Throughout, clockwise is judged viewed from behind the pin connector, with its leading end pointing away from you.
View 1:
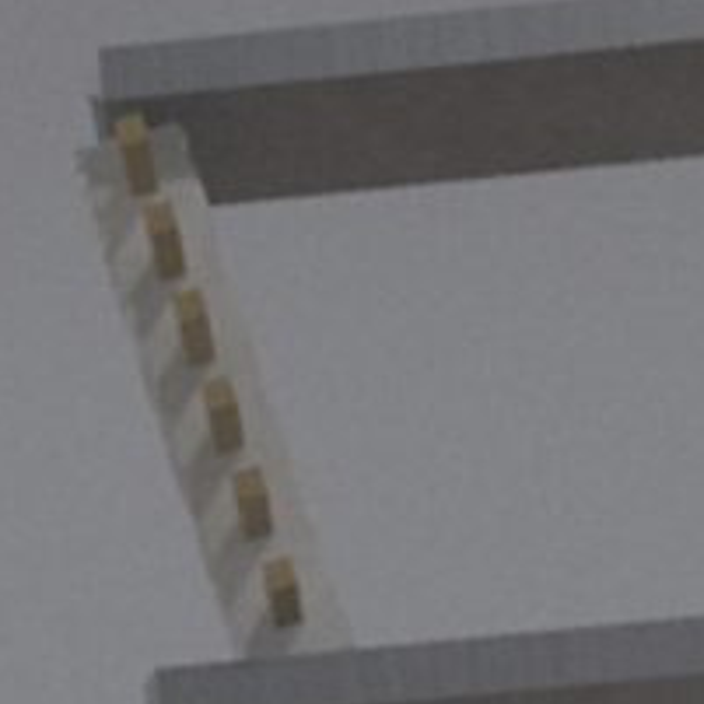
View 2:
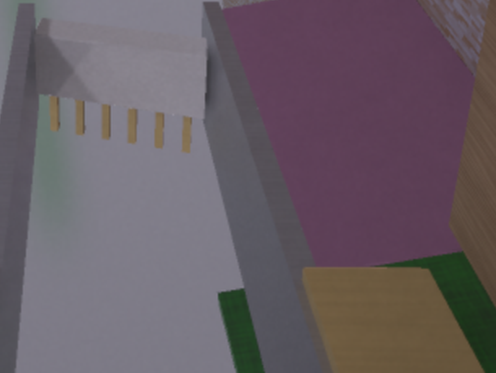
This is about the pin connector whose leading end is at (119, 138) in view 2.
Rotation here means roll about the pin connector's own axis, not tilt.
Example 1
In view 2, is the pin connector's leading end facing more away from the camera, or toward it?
Away
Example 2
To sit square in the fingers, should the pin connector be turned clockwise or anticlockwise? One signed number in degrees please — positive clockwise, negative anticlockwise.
-12
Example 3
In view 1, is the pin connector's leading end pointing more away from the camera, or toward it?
Toward
